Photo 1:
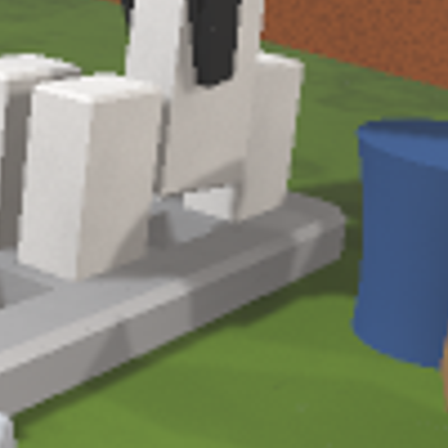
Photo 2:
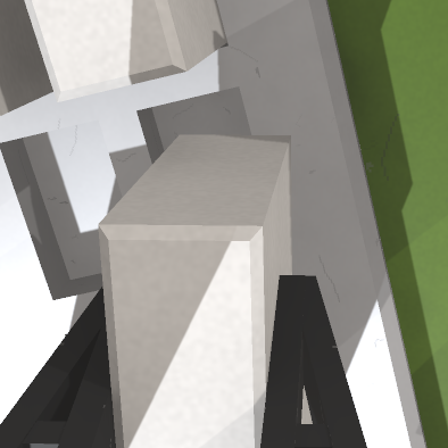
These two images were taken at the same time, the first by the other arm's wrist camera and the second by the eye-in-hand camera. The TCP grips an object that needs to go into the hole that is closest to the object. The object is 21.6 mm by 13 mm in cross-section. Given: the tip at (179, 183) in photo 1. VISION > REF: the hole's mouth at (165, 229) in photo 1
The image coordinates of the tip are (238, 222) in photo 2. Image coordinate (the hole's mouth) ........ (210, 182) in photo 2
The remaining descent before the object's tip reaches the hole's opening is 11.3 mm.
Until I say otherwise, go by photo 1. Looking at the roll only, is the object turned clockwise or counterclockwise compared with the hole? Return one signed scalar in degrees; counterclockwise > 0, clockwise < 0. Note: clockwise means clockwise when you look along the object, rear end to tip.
-13
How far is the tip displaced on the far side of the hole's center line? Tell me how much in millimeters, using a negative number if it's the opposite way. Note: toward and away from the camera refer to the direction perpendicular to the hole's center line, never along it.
-5.1
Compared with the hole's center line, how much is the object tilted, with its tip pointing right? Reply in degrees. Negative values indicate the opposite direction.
0
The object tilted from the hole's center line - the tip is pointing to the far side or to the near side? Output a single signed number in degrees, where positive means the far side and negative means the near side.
0
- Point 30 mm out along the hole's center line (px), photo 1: (182, 83)
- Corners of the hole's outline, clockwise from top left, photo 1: (105, 231), (167, 210), (222, 227), (162, 249)
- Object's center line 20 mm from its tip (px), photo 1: (190, 82)
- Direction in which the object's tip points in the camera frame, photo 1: [-0.12, 0.97, 0.19]
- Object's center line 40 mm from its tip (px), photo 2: (187, 348)
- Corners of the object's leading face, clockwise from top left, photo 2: (189, 141), (283, 142), (285, 298), (196, 297)
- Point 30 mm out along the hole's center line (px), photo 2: (172, 245)
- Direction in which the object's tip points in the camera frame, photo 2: [0.02, -0.35, 0.94]
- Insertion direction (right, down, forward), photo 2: [0.01, -0.34, 0.94]
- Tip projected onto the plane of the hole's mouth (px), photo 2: (247, 200)
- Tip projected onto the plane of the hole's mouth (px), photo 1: (172, 238)
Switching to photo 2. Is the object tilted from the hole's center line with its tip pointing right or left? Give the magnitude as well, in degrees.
0 deg
